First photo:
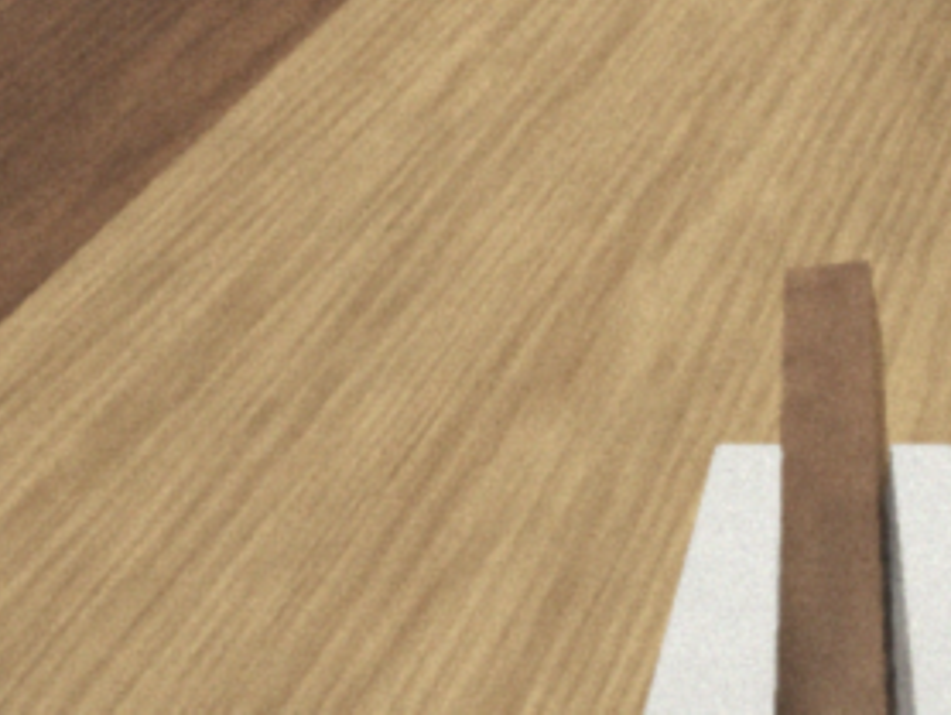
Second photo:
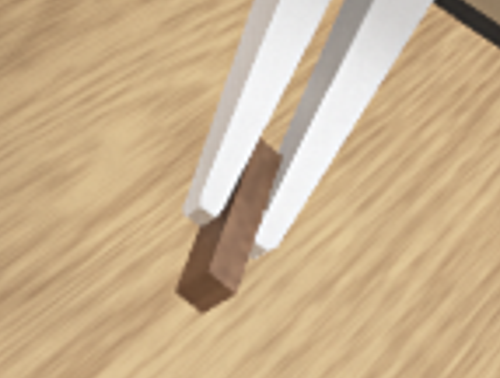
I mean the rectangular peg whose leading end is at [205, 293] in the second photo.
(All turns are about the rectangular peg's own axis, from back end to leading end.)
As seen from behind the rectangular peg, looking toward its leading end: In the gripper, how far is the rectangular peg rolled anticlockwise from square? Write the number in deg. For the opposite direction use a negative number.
+9

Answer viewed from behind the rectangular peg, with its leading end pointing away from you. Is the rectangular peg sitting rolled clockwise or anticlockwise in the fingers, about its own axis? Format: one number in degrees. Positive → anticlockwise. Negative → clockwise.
+9

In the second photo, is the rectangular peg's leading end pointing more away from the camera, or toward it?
toward

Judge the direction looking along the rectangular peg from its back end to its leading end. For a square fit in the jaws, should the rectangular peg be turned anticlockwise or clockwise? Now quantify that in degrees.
9° clockwise
